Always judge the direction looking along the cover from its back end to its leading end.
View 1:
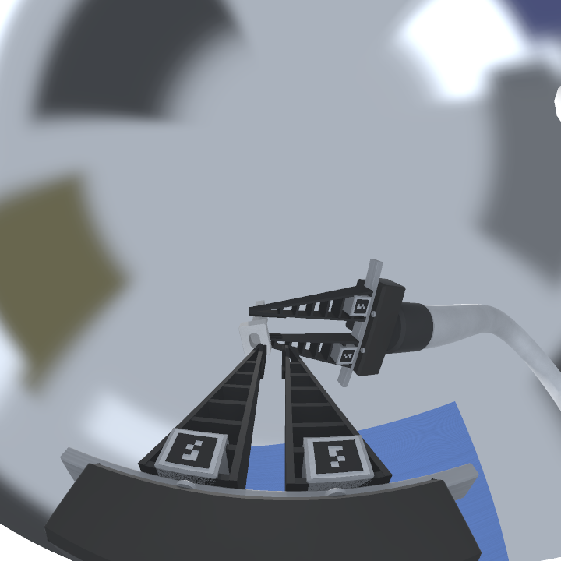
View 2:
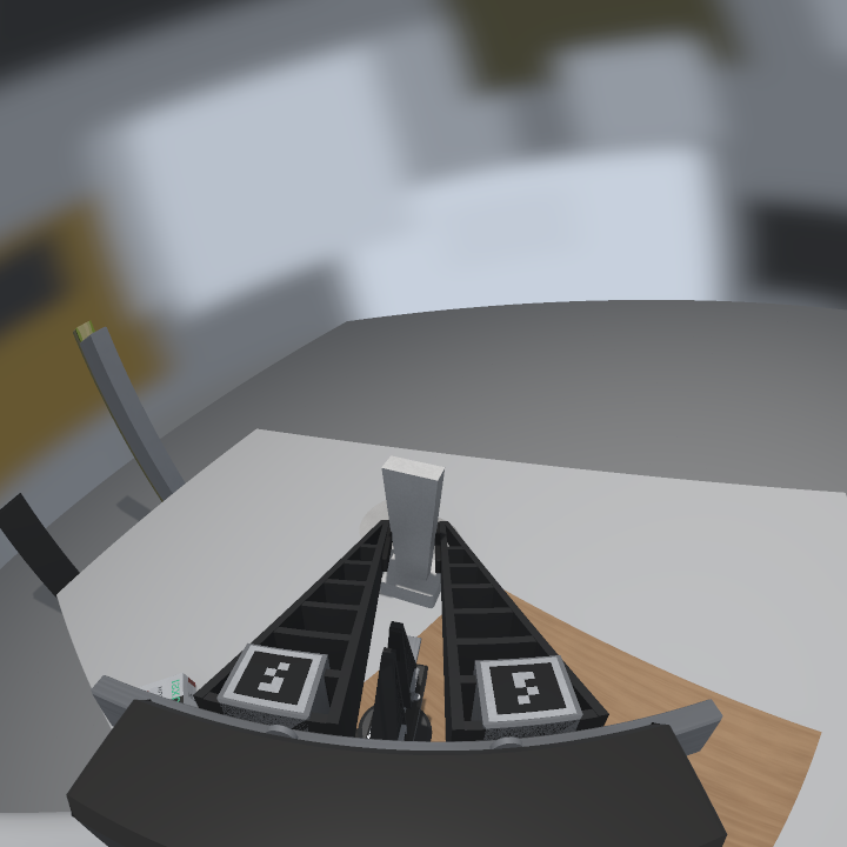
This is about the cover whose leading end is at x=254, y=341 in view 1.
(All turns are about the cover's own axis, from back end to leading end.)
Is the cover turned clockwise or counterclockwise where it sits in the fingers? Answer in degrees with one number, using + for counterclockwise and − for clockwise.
-19
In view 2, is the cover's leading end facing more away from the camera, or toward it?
Away
